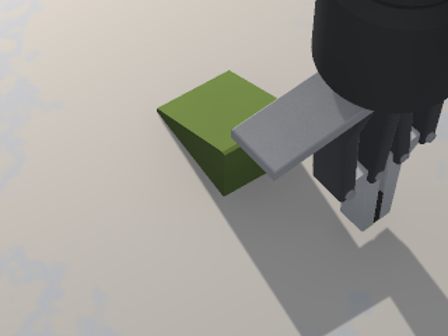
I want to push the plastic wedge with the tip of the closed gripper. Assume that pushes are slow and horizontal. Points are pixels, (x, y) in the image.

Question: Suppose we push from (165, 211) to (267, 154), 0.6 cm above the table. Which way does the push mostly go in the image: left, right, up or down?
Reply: right

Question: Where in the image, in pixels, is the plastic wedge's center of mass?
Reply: (236, 131)

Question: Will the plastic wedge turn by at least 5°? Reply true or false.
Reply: true
